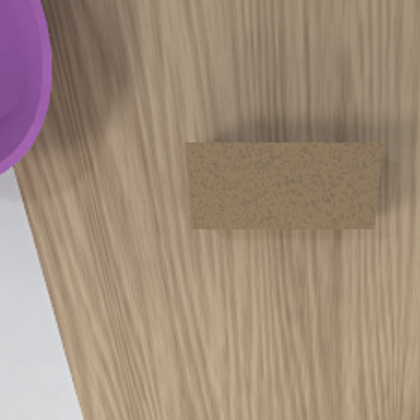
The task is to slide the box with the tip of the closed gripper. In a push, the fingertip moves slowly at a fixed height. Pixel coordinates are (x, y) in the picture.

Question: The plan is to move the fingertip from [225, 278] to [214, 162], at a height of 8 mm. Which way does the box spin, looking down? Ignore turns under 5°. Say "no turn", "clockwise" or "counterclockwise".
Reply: clockwise
